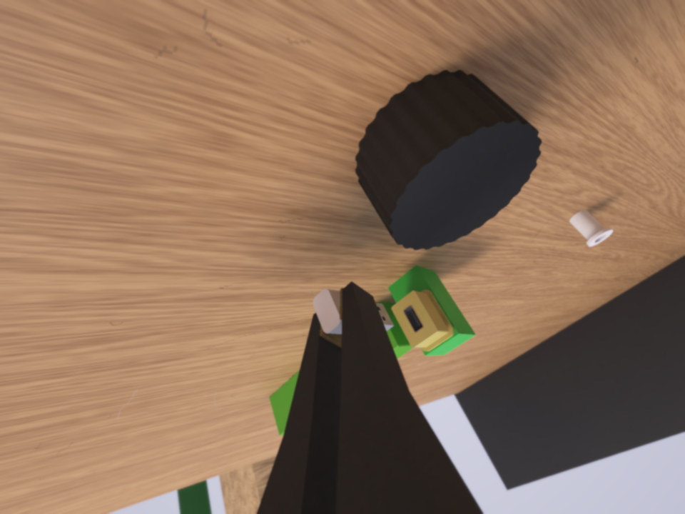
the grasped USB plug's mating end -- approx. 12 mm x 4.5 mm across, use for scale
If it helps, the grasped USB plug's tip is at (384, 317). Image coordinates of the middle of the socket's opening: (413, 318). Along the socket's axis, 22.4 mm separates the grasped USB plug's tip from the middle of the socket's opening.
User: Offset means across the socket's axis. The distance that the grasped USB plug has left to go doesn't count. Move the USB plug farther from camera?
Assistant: No
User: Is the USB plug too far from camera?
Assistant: Yes
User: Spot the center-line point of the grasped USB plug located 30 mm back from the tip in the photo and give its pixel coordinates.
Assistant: (342, 312)
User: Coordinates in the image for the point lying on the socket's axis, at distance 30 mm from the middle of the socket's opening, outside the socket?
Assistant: (379, 314)
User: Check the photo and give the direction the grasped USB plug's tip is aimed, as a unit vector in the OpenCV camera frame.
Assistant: [0.65, 0.19, 0.74]
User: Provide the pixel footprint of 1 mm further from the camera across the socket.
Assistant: 1.8
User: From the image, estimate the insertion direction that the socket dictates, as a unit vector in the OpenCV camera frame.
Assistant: [0.65, 0.19, 0.74]
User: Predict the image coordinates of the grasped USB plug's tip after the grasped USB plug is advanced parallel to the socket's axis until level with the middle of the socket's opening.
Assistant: (409, 319)
